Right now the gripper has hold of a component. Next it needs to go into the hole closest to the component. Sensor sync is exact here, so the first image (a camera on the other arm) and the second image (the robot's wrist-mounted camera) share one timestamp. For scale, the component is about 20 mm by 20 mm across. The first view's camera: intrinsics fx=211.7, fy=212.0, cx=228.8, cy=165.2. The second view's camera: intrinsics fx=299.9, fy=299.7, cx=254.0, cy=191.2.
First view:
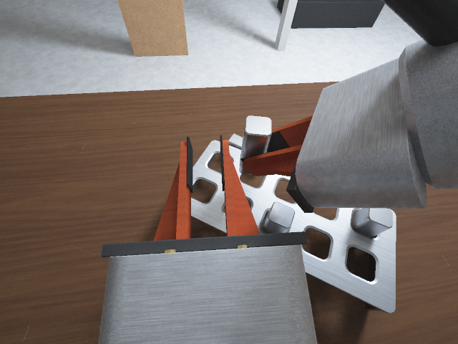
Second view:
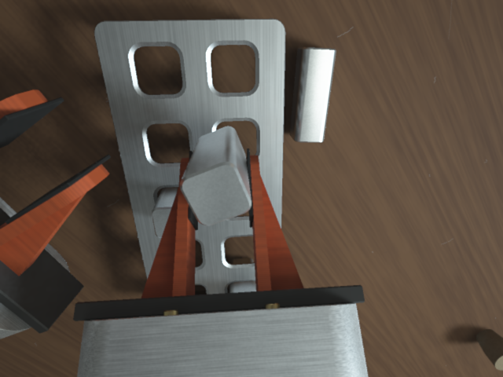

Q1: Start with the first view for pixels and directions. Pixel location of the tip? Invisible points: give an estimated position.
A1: [249, 166]
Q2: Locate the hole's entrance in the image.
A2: [252, 175]
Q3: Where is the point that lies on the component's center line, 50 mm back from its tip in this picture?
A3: [257, 129]
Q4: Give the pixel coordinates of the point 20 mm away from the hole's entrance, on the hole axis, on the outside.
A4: [255, 165]
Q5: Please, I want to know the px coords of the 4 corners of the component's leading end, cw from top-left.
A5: [240, 157], [259, 159], [259, 175], [239, 173]
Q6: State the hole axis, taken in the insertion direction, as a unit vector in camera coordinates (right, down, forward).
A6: [-0.05, 0.57, 0.82]
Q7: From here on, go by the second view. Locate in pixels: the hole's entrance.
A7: [236, 141]
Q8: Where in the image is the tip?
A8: [221, 149]
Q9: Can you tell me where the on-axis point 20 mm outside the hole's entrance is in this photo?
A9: [237, 152]
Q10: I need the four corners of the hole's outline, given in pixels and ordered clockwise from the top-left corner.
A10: [214, 122], [256, 120], [257, 160], [217, 161]
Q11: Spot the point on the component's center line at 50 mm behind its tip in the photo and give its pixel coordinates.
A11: [217, 190]
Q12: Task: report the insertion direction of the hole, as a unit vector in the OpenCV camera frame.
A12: [-0.08, -0.42, 0.90]
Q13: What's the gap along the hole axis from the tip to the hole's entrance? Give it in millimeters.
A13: 25.9 mm
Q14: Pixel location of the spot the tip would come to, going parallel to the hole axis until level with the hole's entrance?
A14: [222, 136]
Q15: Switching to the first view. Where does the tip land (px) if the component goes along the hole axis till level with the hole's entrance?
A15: [246, 180]
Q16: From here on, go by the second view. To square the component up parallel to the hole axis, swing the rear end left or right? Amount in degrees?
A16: Right, 1 degree
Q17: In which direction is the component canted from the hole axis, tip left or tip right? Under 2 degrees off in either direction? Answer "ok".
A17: ok
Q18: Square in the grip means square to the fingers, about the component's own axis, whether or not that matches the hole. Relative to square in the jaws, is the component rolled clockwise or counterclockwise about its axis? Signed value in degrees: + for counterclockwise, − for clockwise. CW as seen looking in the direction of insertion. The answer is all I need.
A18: 20
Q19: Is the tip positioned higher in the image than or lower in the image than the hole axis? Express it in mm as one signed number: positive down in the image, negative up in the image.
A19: -3.3
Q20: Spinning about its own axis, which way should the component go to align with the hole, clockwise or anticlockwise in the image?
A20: It should go clockwise.
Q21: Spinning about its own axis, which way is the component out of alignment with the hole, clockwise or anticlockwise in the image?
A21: It's out anticlockwise.
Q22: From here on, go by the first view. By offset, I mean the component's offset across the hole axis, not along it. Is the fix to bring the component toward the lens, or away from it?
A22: Away from the lens, 7.1 mm.
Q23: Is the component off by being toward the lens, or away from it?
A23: Toward the lens, 7.1 mm.
